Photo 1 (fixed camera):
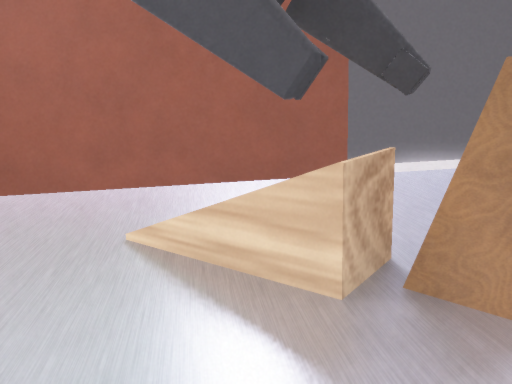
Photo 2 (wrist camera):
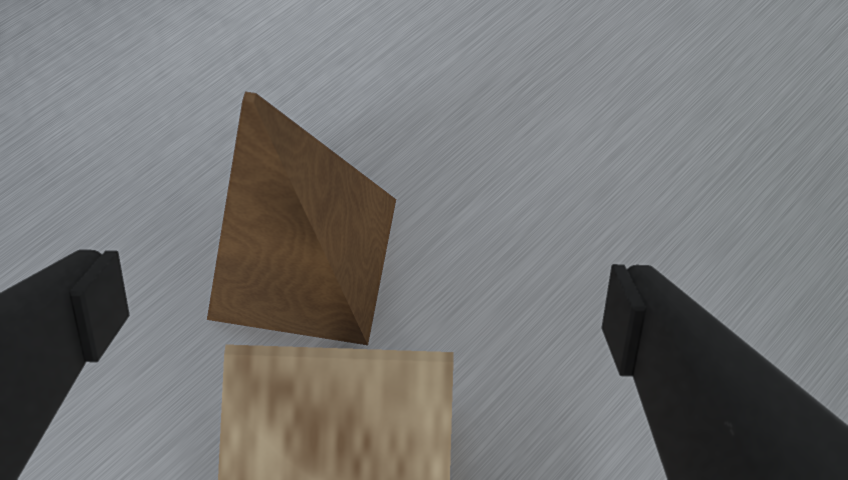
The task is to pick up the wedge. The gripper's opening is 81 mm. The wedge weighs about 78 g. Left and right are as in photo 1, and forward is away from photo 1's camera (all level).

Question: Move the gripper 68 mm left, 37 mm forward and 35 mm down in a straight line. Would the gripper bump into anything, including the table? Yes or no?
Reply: No
